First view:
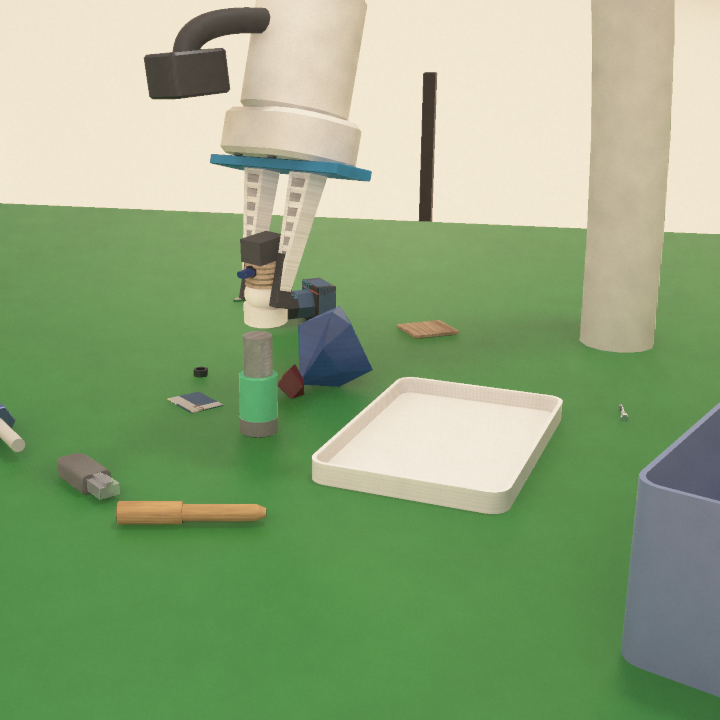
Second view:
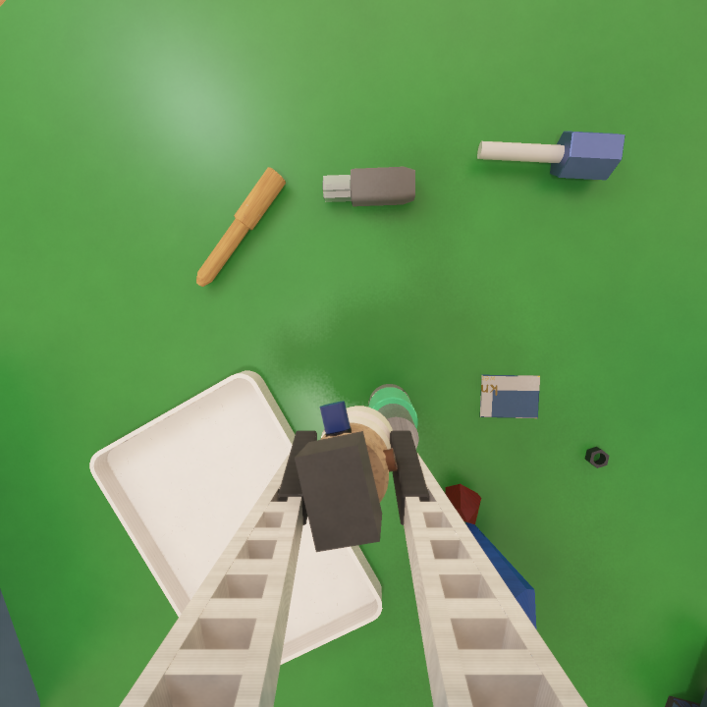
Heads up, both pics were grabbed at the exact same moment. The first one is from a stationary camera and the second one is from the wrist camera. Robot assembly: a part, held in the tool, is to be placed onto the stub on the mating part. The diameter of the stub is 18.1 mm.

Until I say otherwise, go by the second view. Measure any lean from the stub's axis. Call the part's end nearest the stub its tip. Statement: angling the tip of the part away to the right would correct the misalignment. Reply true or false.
false

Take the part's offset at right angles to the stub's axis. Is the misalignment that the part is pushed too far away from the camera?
No

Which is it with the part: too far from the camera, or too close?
Too close to the camera, 4 mm.

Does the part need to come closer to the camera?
No.

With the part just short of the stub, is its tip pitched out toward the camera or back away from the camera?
Back away from the camera

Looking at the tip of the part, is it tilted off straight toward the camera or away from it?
Away

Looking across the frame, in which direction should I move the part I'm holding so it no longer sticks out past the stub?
To the right.

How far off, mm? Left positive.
14 mm

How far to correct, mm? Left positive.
-14 mm
